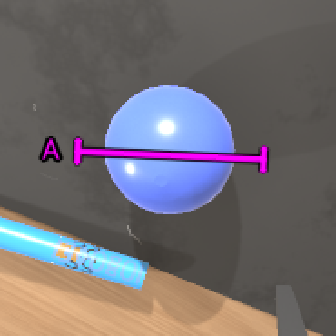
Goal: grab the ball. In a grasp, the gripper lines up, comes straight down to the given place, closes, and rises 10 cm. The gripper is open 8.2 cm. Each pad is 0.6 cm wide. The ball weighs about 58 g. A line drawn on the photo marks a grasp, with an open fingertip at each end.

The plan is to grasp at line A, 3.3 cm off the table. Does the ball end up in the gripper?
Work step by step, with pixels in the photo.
Open fingertips: [77, 151] and [263, 159]
Way in: clear.
The fingers overlap it by 2.4 cm from their tips.
Width at the pads: 5.5 cm
Once gripped, the pads press on it about 10° from head-on.
Weight: about 58 g
Center of mass: [171, 150], 0.1 cm horizontally from the middle of where it's gripped
The pads can hold that.
Answer: Yes.
